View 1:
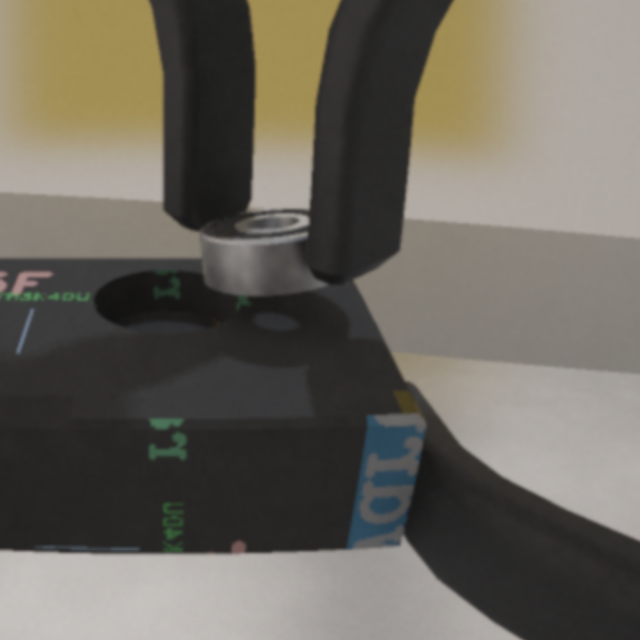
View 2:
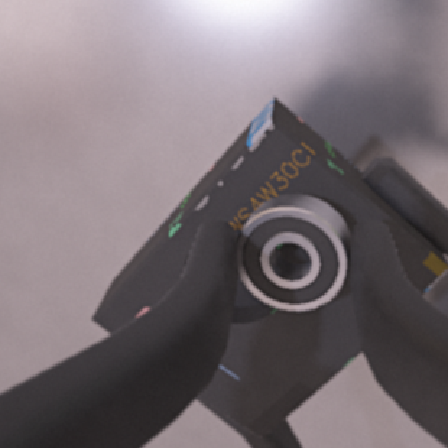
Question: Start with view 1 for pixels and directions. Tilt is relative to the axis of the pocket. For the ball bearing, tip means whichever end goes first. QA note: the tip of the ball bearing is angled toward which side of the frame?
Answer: Right
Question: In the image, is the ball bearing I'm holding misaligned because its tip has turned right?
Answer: Yes
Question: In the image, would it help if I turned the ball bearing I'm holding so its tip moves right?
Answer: No
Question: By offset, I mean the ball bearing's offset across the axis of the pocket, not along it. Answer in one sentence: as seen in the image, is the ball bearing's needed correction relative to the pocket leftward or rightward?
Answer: Its needed correction is leftward.
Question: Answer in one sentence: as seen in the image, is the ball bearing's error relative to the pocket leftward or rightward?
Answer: Its error is rightward.
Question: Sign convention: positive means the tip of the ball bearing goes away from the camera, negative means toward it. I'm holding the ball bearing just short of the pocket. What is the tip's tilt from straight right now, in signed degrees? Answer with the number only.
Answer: -7.3
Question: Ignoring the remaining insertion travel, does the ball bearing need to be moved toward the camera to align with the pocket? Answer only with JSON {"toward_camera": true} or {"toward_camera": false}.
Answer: {"toward_camera": false}
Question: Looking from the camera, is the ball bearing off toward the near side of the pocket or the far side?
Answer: Near side
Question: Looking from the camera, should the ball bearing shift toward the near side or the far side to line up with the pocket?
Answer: Far side
